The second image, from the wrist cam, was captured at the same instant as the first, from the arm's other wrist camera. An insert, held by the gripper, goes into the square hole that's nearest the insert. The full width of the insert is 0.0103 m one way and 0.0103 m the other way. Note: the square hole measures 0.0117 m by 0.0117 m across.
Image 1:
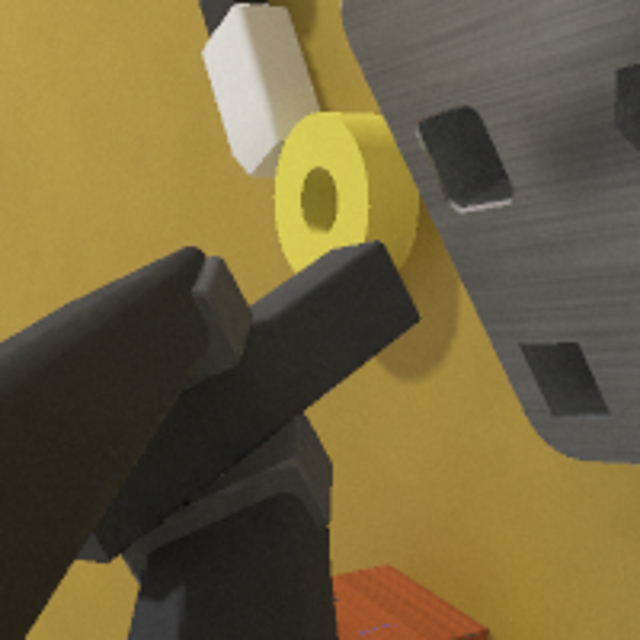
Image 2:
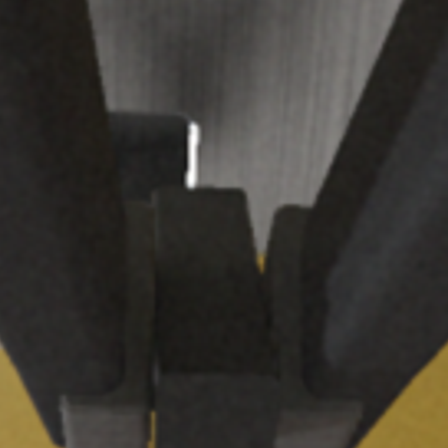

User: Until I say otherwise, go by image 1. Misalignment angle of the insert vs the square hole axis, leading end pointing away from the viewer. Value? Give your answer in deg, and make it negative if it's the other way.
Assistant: +3.3

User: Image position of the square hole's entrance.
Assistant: (463, 160)

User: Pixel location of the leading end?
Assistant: (374, 285)

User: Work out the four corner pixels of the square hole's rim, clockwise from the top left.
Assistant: (411, 123), (473, 106), (516, 199), (453, 210)

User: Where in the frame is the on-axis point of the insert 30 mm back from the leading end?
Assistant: (171, 434)

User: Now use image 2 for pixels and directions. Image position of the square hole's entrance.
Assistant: (141, 164)

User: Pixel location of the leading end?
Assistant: (197, 233)

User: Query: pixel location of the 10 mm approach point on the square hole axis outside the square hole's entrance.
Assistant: (141, 199)

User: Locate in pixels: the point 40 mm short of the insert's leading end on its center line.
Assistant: (213, 408)

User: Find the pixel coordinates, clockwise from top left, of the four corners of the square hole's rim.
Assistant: (92, 113), (192, 116), (188, 213), (92, 211)

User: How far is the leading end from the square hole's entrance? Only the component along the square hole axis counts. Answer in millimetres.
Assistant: 19 mm

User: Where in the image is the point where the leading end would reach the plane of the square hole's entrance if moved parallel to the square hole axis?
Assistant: (194, 166)

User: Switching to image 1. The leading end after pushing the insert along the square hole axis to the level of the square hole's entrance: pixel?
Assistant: (485, 208)

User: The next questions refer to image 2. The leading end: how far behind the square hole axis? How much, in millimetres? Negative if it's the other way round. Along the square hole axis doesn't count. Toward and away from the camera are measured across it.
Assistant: 0

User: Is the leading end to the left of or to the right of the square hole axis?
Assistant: right

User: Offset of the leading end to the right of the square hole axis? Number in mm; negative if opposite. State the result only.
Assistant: +6
